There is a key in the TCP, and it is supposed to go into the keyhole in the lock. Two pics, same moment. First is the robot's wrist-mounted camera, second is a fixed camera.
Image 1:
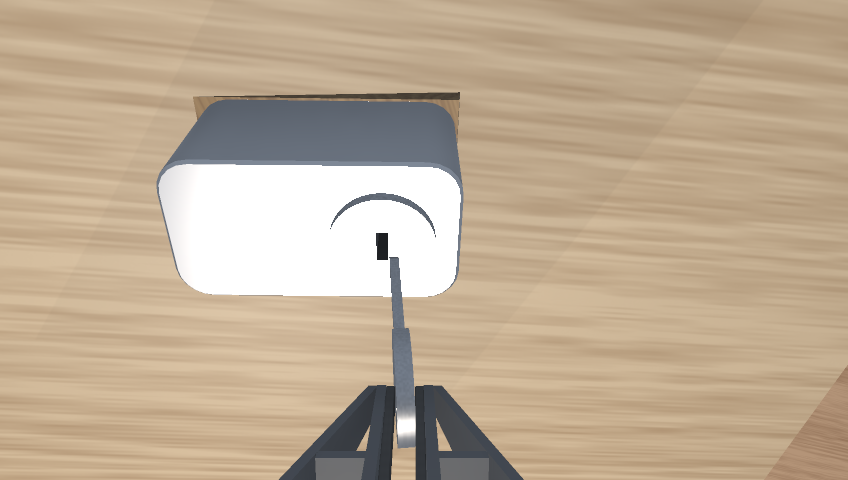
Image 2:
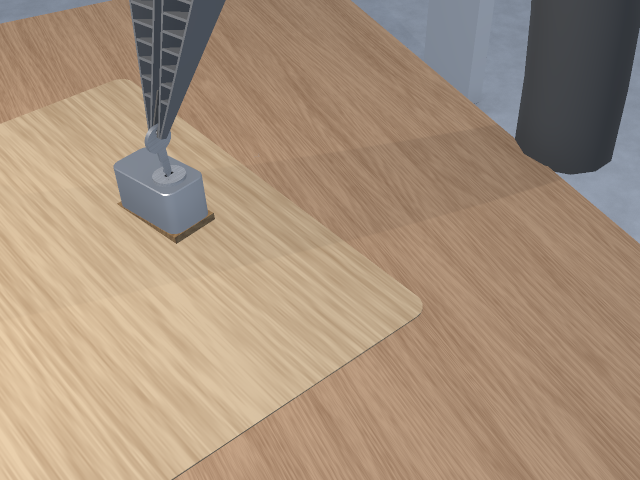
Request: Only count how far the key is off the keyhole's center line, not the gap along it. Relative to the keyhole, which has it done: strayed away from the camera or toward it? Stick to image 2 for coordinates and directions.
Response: toward

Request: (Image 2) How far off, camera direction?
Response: 3.6 mm too close to the camera.

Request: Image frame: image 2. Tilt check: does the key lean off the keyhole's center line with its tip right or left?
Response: Right

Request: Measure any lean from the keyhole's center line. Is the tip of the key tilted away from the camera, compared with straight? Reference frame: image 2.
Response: Yes

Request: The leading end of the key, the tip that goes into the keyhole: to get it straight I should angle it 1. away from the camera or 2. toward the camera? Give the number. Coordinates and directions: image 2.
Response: 2
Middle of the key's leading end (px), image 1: (393, 260)
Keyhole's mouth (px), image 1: (382, 246)
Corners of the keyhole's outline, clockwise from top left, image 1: (375, 232), (387, 232), (388, 260), (376, 260)
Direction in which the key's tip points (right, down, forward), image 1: [-0.07, -0.66, 0.75]
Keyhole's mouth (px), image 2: (169, 174)
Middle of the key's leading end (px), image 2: (168, 175)
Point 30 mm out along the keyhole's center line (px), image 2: (161, 137)
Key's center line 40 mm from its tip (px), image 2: (155, 130)
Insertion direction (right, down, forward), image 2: [0.06, 0.80, 0.60]
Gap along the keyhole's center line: 1.3 mm
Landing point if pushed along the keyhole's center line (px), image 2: (168, 177)
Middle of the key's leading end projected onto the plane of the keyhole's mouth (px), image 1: (394, 256)

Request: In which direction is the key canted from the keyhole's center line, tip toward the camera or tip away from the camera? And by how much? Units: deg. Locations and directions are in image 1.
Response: Toward, 6.7°
